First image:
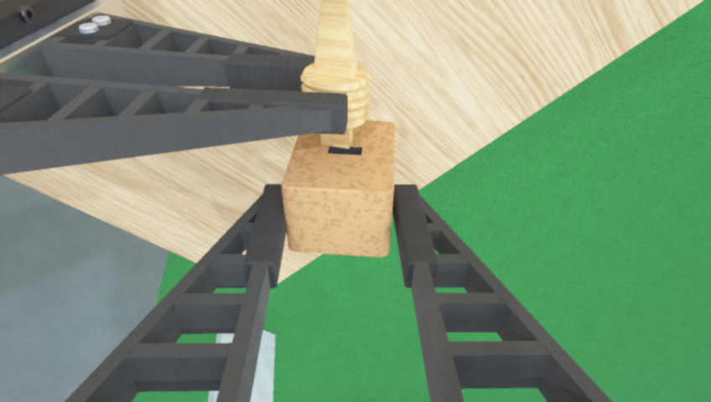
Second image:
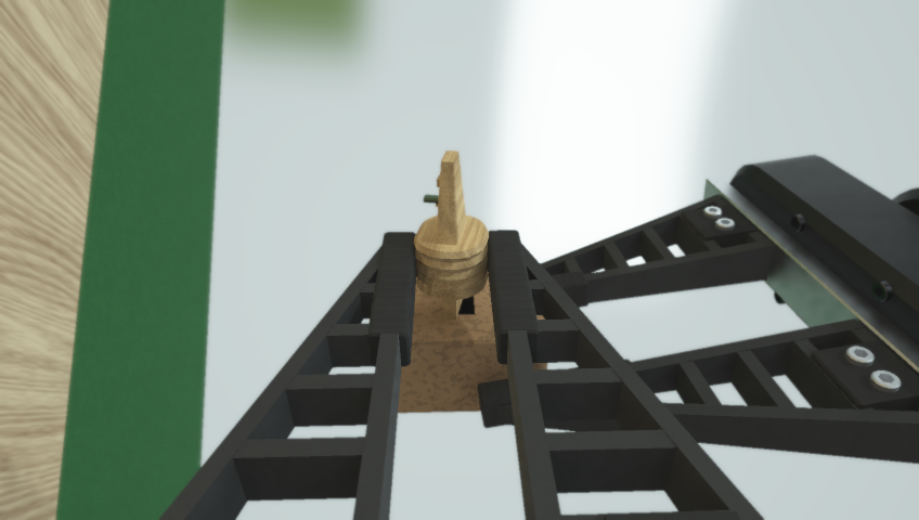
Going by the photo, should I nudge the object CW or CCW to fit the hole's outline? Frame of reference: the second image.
Nudge it 12° CCW.

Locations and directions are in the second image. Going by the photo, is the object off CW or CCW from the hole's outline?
It's off 12° CW.

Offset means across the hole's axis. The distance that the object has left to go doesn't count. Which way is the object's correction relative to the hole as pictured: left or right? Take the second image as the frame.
Right

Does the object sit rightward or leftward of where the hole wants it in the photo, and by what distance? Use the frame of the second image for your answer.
Leftward, 3 mm

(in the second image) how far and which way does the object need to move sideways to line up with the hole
3 mm right

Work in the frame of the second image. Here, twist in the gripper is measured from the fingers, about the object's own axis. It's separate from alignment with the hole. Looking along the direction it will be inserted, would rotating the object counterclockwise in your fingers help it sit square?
Yes

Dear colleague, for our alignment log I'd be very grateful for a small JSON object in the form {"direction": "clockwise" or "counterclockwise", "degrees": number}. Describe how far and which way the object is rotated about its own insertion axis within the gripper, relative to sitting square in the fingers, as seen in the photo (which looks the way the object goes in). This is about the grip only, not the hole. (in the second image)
{"direction": "clockwise", "degrees": 12}

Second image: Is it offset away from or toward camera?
Toward
